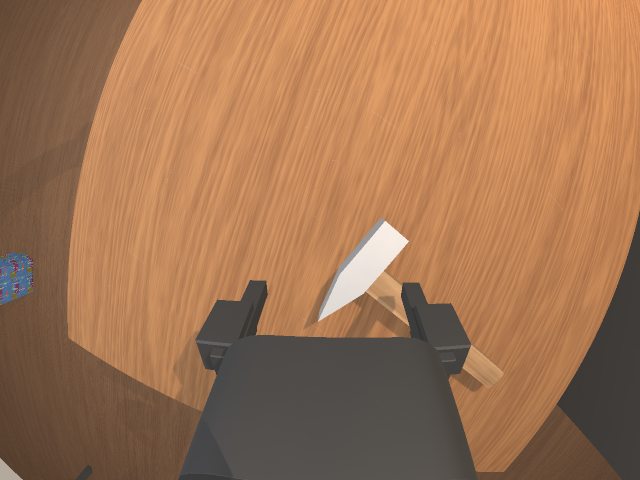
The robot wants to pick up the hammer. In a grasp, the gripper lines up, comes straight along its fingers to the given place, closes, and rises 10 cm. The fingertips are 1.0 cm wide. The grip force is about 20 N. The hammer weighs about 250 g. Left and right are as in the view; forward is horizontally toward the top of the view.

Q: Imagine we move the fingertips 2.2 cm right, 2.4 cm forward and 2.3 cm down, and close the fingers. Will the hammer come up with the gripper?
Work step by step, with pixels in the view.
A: Open fingertips: [304, 243] and [426, 245]
Their height above the table: 1.2 cm
Way in: clear.
The fingers overlap it by 1.1 cm from their tips.
Width at the pads: 3.3 cm
Once gripped, the pads press on it head-on.
Weight: about 250 g
Center of mass: [373, 273]
The pads can hold that.
Answer: Yes.

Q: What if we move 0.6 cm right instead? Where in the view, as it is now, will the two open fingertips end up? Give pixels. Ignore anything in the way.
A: [276, 287] and [410, 289]

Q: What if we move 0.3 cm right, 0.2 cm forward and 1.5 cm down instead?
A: [276, 278] and [402, 279]

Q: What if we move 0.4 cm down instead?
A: [268, 285] and [400, 287]

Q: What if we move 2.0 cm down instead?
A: [273, 278] and [395, 280]

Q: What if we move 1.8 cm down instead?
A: [272, 279] and [396, 281]

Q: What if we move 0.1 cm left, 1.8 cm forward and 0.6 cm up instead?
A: [262, 261] and [403, 263]
